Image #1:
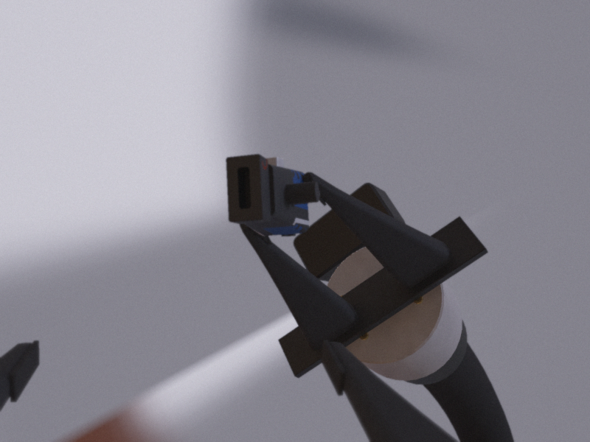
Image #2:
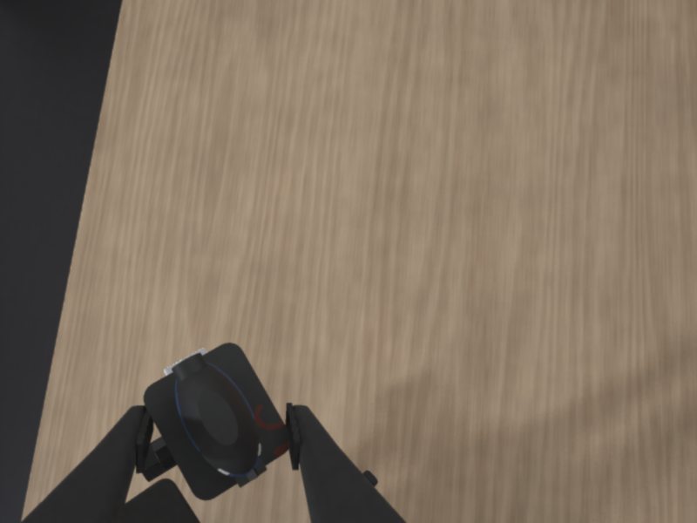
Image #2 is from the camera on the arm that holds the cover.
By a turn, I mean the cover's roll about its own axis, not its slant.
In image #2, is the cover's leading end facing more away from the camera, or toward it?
Away
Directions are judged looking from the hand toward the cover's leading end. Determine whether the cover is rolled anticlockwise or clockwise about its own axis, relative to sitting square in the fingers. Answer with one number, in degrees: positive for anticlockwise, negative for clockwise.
31
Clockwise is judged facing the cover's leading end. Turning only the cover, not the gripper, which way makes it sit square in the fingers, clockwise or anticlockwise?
Anticlockwise
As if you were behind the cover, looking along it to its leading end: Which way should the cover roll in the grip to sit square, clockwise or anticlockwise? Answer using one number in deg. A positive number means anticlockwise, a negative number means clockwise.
-31
